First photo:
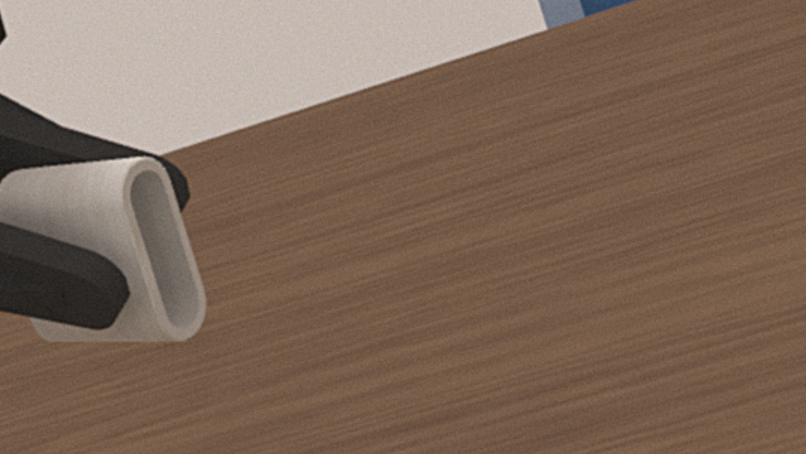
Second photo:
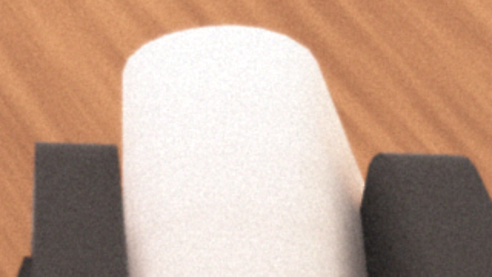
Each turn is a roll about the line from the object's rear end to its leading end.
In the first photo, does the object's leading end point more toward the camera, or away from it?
Toward
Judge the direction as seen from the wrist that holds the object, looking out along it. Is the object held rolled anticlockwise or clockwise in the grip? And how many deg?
21° anticlockwise
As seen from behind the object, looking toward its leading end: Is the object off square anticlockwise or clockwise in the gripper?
Anticlockwise
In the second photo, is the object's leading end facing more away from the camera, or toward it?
Away
